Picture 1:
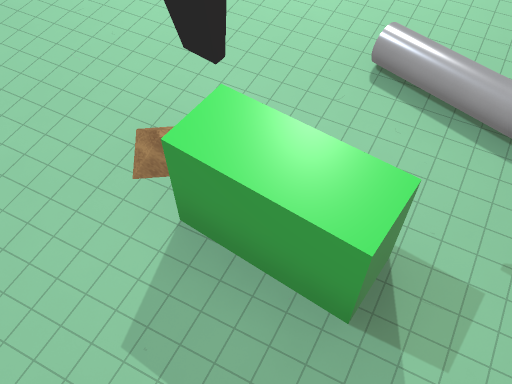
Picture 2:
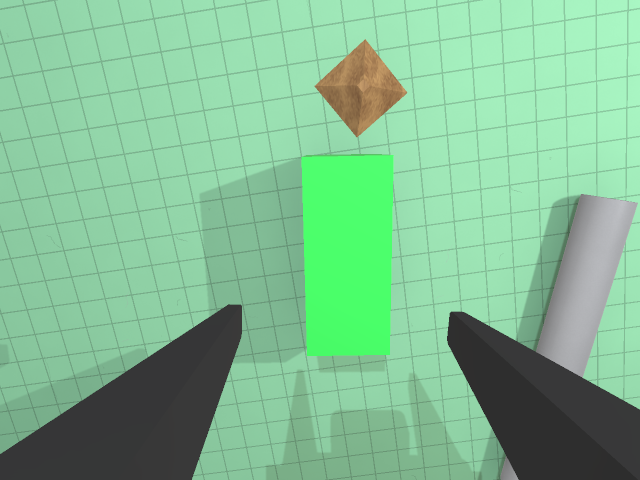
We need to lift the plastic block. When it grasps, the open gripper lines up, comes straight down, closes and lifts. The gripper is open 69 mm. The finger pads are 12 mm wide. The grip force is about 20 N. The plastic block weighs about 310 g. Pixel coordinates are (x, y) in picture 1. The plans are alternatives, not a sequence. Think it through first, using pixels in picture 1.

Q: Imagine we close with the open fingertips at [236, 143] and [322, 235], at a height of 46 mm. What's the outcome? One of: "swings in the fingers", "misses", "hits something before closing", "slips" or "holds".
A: Way in: a finger hits the plastic block at [226, 116].
Answer: hits something before closing

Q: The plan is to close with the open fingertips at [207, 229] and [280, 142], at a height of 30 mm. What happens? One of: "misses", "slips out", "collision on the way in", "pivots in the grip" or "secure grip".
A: Way in: clear.
The fingers overlap it by 38 mm from their tips.
Width at the pads: 46 mm
Once gripped, the pads press on it head-on.
Weight: about 310 g
Center of mass: [283, 202], 24 mm horizontally from the middle of where it's gripped
The pads can hold that.
Answer: secure grip
